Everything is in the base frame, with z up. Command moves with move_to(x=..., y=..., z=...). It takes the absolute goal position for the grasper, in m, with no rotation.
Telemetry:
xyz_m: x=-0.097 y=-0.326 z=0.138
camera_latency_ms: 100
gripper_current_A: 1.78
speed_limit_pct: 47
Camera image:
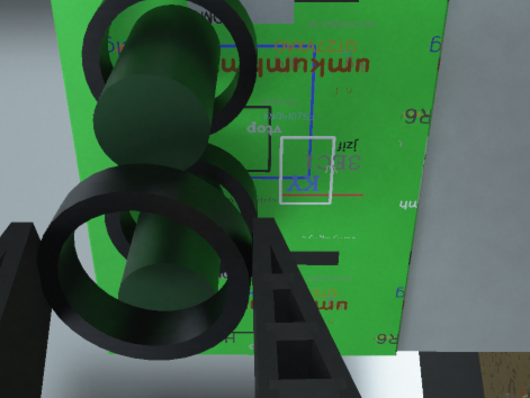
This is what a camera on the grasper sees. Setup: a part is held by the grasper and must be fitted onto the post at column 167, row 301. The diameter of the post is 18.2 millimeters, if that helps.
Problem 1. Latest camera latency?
100 ms
